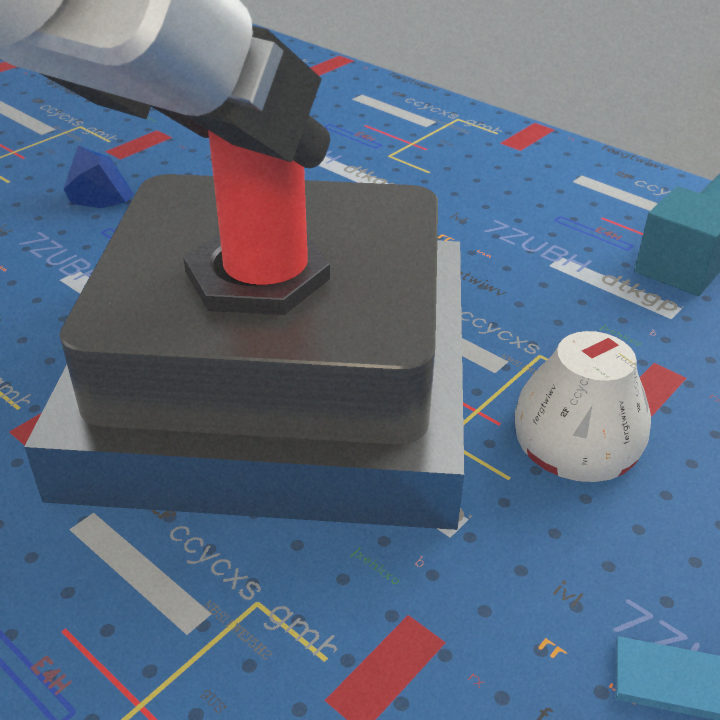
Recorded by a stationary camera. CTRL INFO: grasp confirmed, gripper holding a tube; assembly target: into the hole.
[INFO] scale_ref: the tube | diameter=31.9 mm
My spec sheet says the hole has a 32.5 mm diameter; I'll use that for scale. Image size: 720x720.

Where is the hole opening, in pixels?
(256, 259)

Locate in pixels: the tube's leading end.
(265, 260)

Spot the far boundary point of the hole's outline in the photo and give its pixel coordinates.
(254, 236)

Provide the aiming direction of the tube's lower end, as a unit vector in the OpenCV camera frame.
[0.00, 0.78, 0.63]

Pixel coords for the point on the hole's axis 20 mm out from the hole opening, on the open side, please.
(252, 213)

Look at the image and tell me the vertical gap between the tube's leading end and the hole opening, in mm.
1 mm

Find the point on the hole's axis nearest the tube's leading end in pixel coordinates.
(255, 256)

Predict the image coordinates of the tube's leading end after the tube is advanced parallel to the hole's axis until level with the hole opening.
(265, 263)

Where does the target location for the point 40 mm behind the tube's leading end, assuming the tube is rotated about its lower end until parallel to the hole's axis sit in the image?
(258, 164)

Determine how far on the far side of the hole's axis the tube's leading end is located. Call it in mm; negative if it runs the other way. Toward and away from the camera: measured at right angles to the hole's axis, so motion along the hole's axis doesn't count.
-3

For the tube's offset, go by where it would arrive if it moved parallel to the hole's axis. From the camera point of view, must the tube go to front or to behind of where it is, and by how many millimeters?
To behind, 3 mm

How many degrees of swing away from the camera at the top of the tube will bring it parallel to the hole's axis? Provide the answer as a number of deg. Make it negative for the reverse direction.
0

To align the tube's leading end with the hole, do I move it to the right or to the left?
left
